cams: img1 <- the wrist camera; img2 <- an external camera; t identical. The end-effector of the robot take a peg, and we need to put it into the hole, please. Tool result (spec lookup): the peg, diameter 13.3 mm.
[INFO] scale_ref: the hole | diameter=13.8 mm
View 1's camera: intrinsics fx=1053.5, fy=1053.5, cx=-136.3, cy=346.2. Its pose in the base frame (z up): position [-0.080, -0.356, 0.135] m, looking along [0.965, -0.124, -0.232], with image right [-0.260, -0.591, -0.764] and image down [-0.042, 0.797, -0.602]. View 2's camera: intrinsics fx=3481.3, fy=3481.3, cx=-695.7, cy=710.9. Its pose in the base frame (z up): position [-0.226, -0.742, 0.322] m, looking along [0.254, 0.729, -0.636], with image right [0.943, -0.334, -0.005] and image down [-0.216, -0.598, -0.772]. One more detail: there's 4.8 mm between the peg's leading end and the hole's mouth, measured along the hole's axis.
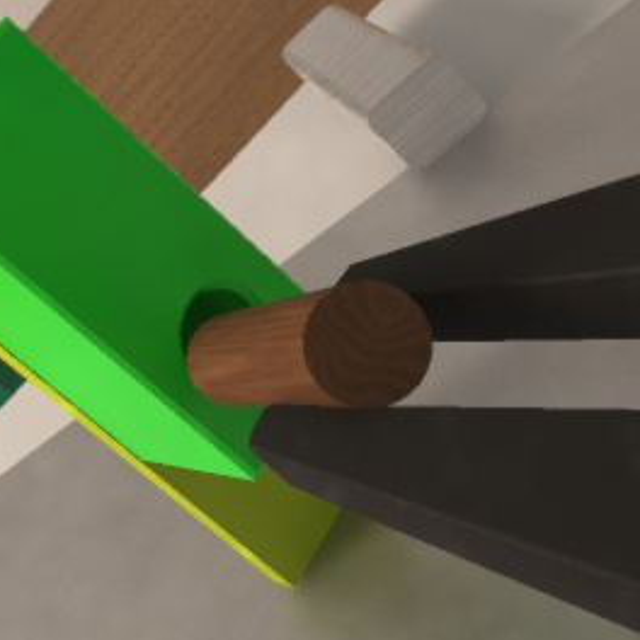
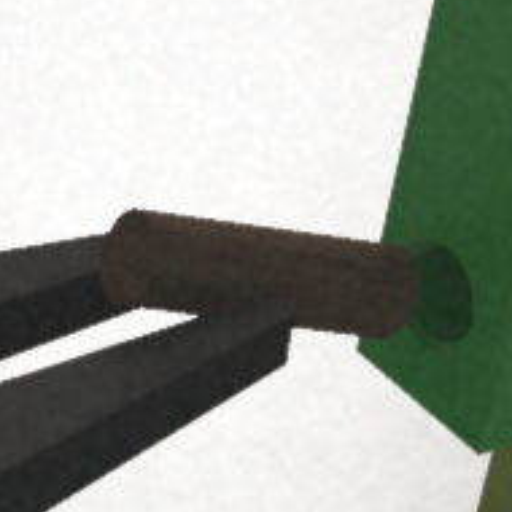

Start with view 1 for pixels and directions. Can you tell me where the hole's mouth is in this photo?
[225, 334]
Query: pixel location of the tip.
[233, 359]
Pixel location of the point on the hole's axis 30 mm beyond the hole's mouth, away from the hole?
[379, 331]
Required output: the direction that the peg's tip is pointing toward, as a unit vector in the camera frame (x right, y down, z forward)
[0.02, 0.05, 1.00]
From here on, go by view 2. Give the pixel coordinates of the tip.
[387, 291]
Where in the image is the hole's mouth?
[435, 296]
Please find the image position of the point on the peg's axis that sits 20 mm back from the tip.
[266, 275]
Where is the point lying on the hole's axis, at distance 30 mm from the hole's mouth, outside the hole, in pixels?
[252, 343]
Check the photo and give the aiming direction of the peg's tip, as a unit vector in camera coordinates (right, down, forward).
[0.93, 0.07, 0.35]
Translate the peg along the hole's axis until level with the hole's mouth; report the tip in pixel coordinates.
[415, 284]
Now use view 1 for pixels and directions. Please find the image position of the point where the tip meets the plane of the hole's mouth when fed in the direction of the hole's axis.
[213, 359]
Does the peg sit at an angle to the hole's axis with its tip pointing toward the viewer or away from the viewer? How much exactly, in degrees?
18 degrees away
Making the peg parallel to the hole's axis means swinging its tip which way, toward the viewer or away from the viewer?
toward
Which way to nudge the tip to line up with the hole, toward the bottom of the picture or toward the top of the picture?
up
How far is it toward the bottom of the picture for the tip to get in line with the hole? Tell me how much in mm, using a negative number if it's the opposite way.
-3.7
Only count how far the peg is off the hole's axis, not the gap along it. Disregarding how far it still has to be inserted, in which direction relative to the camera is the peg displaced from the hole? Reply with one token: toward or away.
toward
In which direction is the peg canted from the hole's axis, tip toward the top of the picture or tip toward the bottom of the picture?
down
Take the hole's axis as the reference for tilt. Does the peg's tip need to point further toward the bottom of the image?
No
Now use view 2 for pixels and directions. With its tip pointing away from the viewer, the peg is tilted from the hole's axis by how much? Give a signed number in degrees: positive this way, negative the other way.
4
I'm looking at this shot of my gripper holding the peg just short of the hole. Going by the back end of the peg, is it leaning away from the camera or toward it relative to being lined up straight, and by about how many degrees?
Toward the camera, 4°
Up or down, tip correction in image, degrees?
Up 18°
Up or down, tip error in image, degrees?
Down 18°
